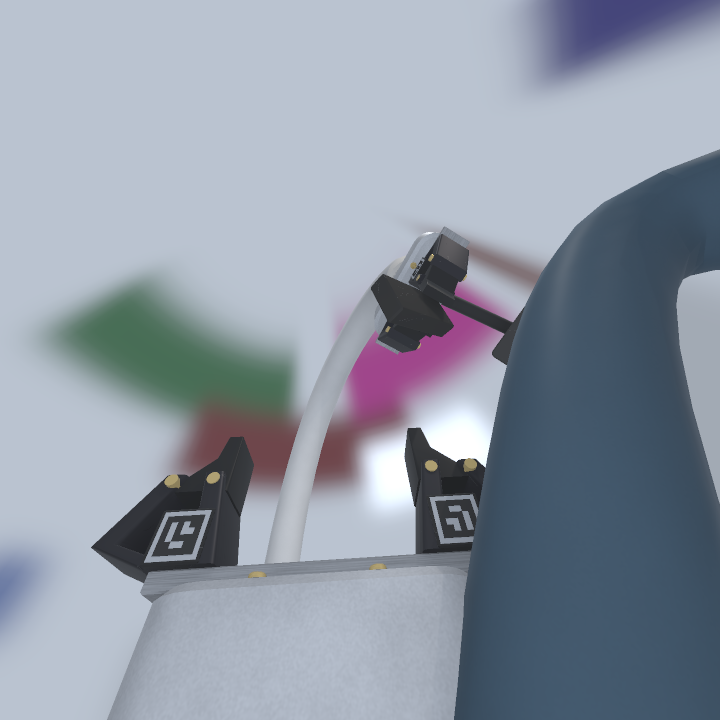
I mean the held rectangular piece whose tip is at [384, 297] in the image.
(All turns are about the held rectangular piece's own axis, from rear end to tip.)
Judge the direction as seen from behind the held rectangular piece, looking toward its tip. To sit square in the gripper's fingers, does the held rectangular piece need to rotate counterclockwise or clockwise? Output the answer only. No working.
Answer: clockwise

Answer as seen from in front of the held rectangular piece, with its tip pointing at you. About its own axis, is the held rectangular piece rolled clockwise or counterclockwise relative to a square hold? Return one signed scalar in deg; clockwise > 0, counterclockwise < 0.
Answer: 18

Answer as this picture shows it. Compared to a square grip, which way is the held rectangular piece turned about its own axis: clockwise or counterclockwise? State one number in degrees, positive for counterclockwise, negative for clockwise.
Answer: -18

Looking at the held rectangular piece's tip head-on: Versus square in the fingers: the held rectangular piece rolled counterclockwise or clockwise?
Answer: clockwise
